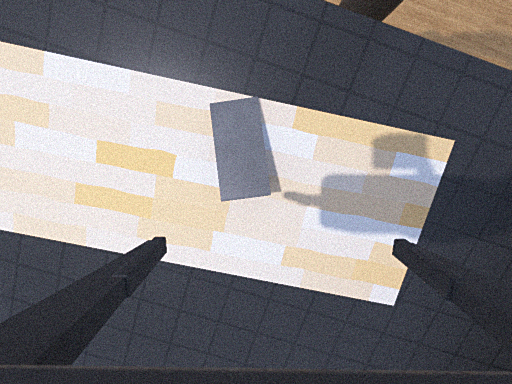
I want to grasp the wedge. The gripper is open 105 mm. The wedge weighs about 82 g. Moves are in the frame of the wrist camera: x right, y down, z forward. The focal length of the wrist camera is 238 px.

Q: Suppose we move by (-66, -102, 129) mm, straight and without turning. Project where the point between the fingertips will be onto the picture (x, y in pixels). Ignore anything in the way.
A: (201, 115)

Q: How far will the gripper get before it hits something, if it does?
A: All the way
